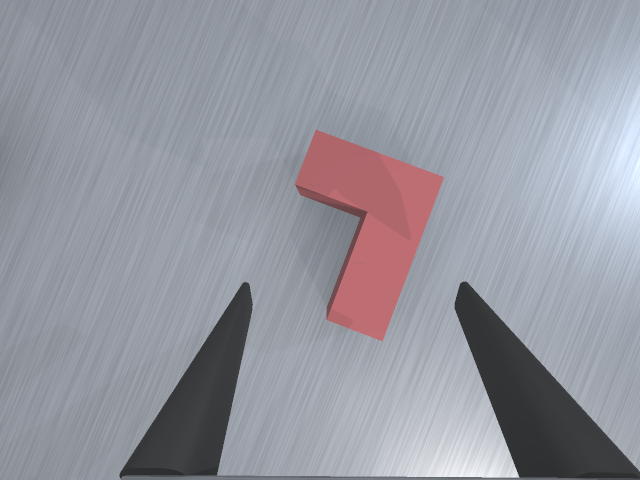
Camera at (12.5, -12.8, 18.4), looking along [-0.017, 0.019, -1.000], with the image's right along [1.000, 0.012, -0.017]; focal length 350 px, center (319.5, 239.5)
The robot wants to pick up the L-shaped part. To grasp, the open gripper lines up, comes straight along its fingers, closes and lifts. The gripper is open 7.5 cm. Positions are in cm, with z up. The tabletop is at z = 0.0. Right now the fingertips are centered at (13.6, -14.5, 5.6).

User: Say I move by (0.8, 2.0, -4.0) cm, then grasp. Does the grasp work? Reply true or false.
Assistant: true
